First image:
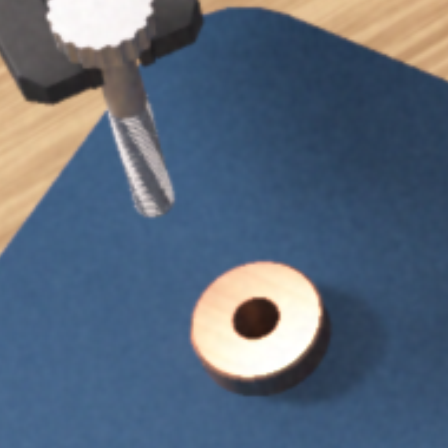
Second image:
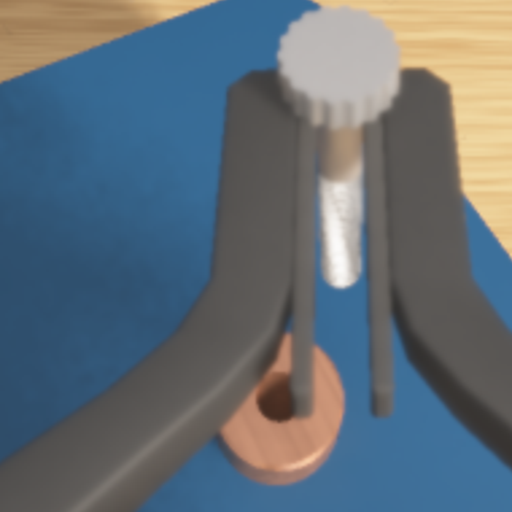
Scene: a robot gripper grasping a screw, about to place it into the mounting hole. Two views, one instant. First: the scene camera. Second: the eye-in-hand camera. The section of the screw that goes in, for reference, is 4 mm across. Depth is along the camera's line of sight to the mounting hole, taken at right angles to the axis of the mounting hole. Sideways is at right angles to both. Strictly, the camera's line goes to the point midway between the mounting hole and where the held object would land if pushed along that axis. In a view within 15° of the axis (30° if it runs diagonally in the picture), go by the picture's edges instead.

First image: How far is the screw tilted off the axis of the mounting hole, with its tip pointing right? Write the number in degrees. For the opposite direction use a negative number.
-6

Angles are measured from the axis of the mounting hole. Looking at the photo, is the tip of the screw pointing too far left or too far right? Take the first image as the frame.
It's pointing too far left.

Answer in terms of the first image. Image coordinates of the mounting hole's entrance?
[256, 318]

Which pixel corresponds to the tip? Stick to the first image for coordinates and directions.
[155, 202]

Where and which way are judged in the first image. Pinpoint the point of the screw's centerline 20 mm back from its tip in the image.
[122, 87]

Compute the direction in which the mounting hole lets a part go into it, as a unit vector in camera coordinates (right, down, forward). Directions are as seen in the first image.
[0.07, 0.52, 0.85]

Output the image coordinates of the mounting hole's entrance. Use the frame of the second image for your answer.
[279, 396]

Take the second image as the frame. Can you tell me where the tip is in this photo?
[340, 268]

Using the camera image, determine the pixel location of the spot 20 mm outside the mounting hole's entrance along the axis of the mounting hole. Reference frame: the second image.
[293, 312]

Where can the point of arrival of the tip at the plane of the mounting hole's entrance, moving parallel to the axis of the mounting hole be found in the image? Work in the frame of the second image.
[313, 398]

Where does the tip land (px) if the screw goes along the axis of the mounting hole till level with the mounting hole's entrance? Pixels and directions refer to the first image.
[224, 335]

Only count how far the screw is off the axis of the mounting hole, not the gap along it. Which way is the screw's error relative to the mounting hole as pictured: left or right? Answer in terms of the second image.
Right

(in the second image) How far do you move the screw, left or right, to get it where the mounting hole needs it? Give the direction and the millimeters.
3.9 mm left
